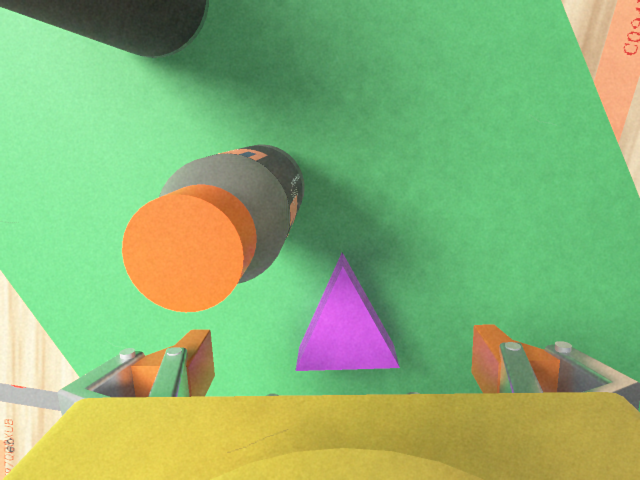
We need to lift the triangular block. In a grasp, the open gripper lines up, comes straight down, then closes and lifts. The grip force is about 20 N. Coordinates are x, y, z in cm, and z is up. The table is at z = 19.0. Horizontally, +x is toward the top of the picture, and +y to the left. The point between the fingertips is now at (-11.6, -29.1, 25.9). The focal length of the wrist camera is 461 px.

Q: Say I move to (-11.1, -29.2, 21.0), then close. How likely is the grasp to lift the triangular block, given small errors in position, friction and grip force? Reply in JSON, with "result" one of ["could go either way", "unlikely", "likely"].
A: {"result": "could go either way"}
